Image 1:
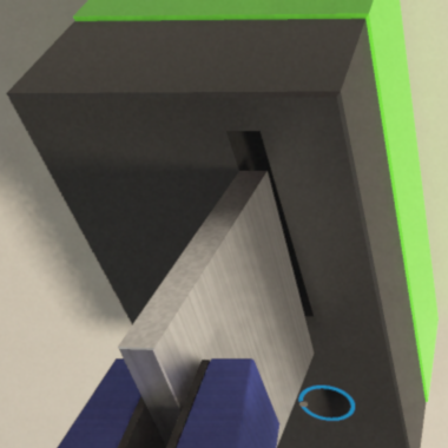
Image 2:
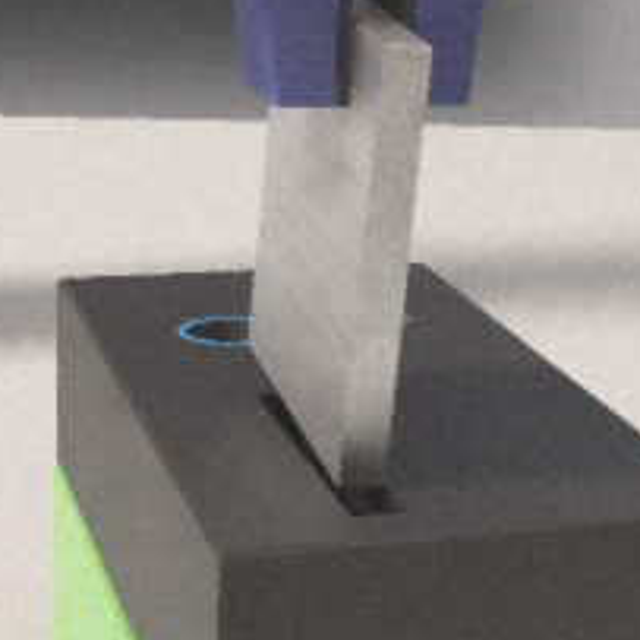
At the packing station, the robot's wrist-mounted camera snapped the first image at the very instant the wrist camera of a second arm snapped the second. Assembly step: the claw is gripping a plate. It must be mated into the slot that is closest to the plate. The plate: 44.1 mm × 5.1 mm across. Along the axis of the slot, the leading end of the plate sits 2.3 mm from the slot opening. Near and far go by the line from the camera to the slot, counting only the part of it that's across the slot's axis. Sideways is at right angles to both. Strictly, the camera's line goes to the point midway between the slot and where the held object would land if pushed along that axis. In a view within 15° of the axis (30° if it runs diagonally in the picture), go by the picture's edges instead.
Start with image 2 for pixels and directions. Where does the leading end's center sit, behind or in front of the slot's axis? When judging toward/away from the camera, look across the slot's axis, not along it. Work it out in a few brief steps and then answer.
Image 2: leading end at (310, 410), slot at (325, 448)
Image 1: leading end at (280, 270), slot at (274, 233)
Let g be the gap along the axis, d the offset away from image 2's camera, and s the offset to the right in image 2
s ≈ -1.8 mm
In image 2 it looks 4.4 mm out along the axis: 0.95 g + 0.31 d = 4.4
In image 1 it looks 6.4 mm out along the axis: 0.67 g + 0.72 d + 0.18 s = 6.4
Solving: g = 2.3 mm, d = 7.2 mm
Answer: Behind
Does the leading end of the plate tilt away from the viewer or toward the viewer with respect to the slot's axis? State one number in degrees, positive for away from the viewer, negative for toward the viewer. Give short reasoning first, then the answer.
Leading end at (310, 410)
30 mm back along its center line: (335, 162)
If it were straight, that would be at (316, 157)
The difference has a component of 3.7 px toward the viewer
At about 1.59 px/mm, that's 3.7 / 1.59 = 2.3 mm
Its rear end leans asin(2.3 / 30) = 4° that way, so its leading end points away from the viewer
Answer: 4
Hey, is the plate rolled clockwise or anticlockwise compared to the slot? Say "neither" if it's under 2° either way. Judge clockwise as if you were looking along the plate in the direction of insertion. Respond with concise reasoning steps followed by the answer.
Across its leading end, its midline runs from (289, 410) to (331, 409)
Matched to the slot, that would run from (289, 410) to (332, 409)
So it's rolled about 0°
Answer: neither
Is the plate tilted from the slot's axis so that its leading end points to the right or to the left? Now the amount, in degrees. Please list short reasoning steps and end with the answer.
Leading end at (310, 410)
30 mm back along its center line: (335, 162)
If it were straight, that would be at (316, 157)
The difference has a component of 19.0 px to the right
At about 8.87 px/mm, that's 19.0 / 8.87 = 2.1 mm
Its rear end leans asin(2.1 / 30) = 4° that way, so its leading end points to the left
Answer: 4° left
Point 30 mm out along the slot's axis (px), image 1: (233, 345)
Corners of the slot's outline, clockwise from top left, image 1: (226, 130), (260, 130), (313, 316), (286, 316)
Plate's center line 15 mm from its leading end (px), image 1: (256, 317)
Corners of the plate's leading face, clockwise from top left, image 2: (247, 344), (287, 343), (383, 487), (337, 488)
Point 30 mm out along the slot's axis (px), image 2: (331, 189)
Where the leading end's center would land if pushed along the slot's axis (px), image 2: (310, 429)
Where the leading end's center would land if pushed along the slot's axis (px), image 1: (283, 262)
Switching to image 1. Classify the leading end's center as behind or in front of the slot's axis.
Behind
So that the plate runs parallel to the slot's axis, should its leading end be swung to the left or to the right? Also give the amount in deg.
5° left
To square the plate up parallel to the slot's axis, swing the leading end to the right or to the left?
Left
